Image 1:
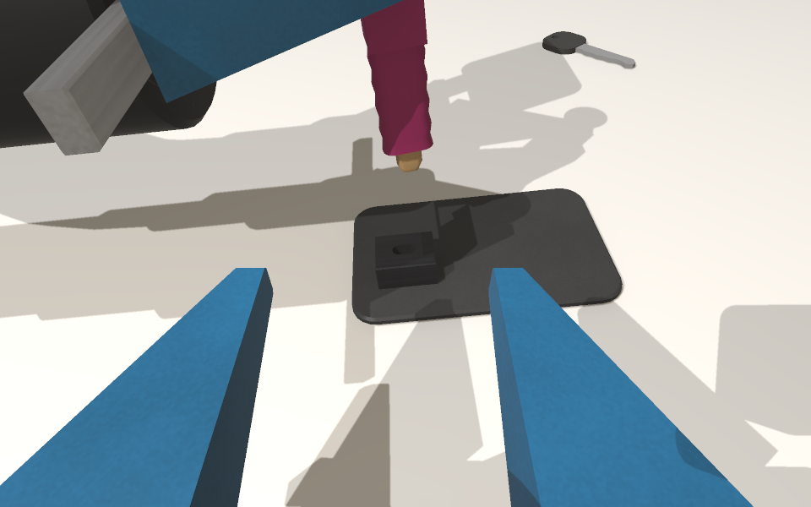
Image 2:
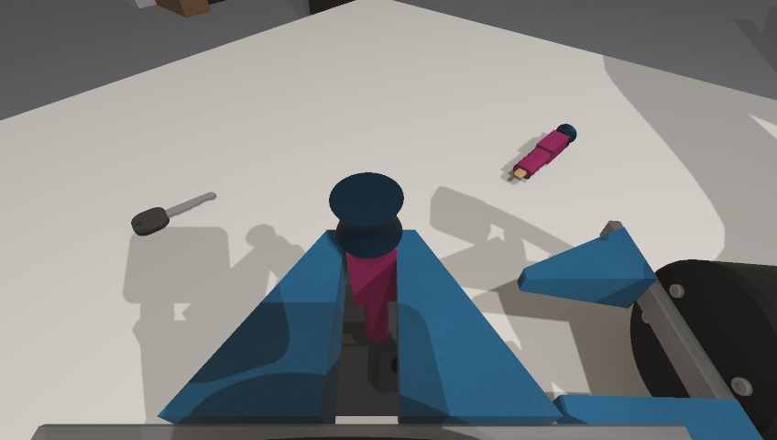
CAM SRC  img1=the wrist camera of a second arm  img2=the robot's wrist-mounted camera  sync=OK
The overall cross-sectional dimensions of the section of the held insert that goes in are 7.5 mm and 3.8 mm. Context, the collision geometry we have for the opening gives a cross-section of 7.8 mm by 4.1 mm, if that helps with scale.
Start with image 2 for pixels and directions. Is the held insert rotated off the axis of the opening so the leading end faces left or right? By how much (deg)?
0°

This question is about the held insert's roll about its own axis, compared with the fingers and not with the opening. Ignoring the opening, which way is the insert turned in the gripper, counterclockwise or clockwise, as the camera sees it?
It's turned counterclockwise in the gripper.

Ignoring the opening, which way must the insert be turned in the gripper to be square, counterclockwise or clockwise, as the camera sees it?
It must be turned clockwise in the gripper.

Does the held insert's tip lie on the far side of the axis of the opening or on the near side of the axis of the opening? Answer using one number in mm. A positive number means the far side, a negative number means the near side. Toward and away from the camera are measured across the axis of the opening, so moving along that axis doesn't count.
4.4

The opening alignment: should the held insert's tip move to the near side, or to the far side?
Near side

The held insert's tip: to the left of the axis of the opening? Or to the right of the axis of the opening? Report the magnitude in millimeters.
7.8 mm left

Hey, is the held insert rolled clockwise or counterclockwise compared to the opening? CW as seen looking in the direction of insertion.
Counterclockwise

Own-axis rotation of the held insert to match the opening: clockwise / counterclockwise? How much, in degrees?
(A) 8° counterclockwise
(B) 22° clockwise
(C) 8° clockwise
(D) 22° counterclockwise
C

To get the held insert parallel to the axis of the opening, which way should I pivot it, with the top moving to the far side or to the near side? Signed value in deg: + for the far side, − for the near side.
1
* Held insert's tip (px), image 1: (410, 169)
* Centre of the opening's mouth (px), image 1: (404, 249)
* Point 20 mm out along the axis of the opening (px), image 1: (398, 200)
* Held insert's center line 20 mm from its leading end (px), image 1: (402, 107)
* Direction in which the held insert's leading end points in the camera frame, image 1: [0.11, 0.71, 0.70]
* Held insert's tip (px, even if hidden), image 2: (377, 331)
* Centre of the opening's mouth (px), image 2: (395, 364)
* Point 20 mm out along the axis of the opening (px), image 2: (396, 346)
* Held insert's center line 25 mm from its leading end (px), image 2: (375, 303)
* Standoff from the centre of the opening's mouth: 24.8 mm
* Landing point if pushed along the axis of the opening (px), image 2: (378, 354)
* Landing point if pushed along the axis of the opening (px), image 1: (416, 231)

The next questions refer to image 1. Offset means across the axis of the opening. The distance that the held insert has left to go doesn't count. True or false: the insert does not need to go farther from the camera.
True

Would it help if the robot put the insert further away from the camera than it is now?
No
